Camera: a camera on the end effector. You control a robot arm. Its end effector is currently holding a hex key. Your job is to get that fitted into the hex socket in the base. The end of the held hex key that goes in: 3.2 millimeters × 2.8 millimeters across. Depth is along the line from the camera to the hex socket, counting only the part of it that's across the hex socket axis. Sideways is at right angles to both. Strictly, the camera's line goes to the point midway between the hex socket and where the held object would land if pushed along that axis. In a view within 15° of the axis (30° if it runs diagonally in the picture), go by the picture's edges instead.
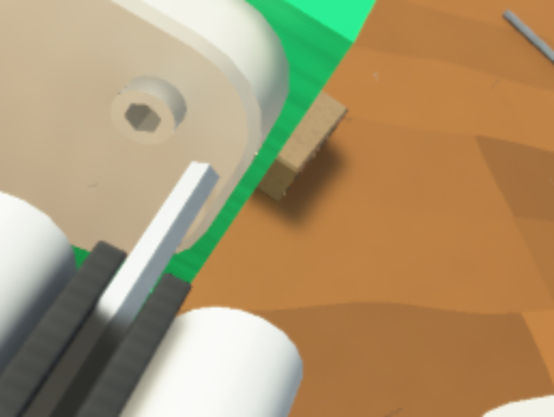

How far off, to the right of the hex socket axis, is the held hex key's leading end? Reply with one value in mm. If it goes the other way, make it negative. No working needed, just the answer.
7.3

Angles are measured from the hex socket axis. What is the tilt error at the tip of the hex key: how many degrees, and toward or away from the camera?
2.2° toward the camera

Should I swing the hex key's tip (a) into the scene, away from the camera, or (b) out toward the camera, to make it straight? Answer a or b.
a

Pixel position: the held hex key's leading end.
(203, 174)

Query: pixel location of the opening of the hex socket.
(142, 117)

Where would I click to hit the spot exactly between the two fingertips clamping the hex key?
(114, 314)

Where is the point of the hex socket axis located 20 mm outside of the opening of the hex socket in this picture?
(40, 245)

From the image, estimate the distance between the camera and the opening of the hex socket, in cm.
10.7 cm

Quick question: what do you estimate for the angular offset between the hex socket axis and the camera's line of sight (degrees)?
39.5

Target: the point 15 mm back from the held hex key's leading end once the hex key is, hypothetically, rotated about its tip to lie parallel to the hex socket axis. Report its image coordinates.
(135, 279)

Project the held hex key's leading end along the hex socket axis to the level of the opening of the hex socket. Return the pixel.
(227, 136)
